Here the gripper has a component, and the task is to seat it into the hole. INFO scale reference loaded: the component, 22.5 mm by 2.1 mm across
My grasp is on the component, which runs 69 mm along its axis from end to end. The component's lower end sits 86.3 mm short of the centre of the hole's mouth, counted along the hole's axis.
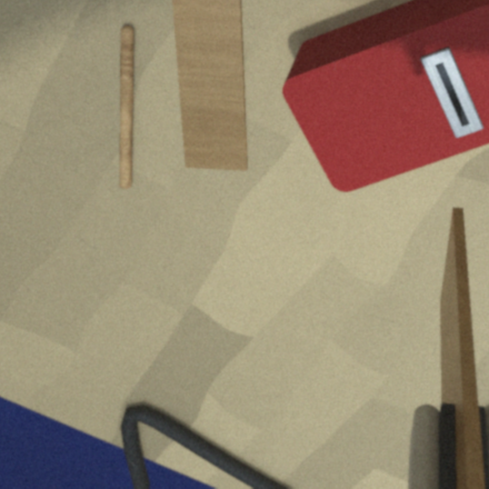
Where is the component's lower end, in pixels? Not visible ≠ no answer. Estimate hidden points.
(451, 255)
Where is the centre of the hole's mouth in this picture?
(452, 95)
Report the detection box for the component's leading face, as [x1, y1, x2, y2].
[439, 206, 463, 302]
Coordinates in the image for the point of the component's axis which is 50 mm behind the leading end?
(460, 460)
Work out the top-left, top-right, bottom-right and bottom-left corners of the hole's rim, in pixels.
(434, 64), (442, 62), (469, 124), (462, 126)
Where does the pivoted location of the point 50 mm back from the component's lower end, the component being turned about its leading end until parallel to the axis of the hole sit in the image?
(455, 482)
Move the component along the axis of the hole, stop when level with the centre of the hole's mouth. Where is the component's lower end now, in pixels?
(447, 74)
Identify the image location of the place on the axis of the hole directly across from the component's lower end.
(458, 282)
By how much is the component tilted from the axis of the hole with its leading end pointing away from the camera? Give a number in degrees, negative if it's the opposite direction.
+5
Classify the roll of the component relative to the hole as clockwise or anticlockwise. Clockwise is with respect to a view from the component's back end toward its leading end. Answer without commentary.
clockwise
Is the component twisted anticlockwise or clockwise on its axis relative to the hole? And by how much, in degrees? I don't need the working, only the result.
clockwise, 28 deg
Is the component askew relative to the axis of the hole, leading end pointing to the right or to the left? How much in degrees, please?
left, 1 deg
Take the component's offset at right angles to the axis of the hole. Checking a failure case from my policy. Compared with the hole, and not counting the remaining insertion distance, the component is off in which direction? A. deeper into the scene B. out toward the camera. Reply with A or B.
B
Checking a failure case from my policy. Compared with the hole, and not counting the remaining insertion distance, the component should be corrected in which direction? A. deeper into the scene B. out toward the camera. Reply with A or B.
A
